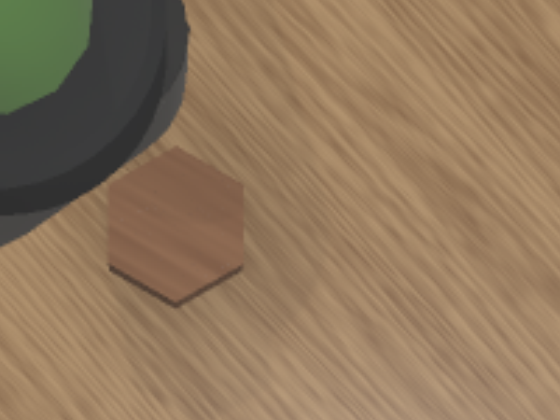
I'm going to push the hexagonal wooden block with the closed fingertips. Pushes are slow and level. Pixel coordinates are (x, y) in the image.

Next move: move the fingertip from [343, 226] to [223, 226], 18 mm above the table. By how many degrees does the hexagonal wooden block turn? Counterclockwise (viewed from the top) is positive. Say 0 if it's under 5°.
0
